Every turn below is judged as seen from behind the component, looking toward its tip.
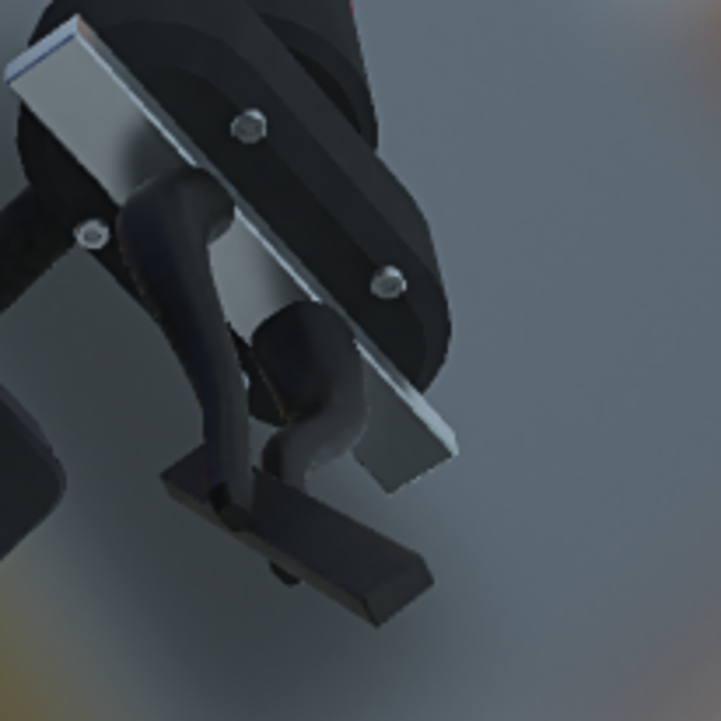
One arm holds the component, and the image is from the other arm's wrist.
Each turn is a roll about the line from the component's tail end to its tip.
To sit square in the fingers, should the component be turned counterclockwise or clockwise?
Clockwise
